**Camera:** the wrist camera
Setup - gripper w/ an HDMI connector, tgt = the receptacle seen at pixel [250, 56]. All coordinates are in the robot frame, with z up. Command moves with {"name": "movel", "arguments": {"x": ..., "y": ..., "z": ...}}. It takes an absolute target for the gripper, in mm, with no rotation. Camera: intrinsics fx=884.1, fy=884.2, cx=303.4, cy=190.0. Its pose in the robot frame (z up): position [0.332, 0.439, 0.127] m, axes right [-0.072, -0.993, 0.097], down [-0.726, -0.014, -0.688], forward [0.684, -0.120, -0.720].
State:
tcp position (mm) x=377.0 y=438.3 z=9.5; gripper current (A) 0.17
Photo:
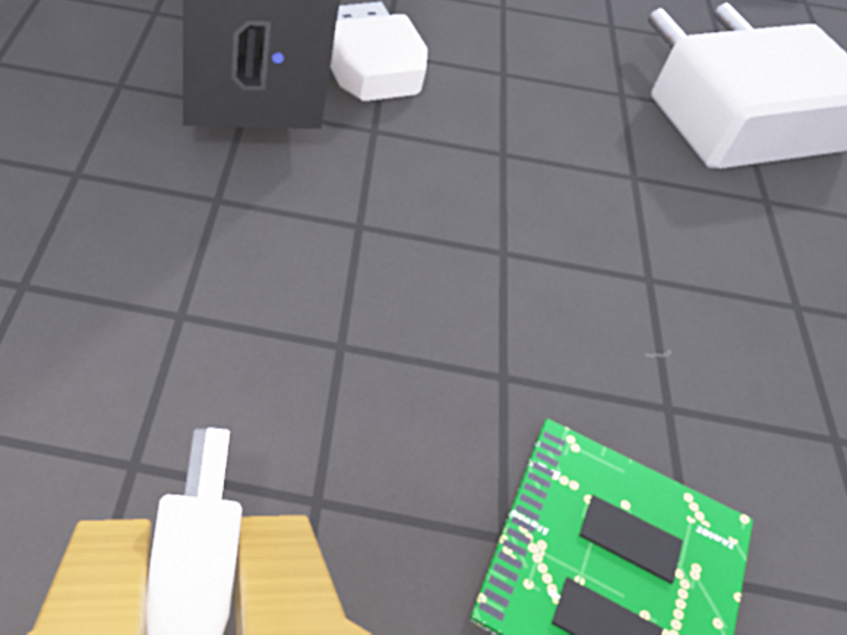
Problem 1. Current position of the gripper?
x=377.0 y=438.3 z=9.5
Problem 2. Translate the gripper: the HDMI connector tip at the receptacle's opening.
{"name": "movel", "arguments": {"x": 450.0, "y": 431.2, "z": 17.7}}
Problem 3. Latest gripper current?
0.17 A
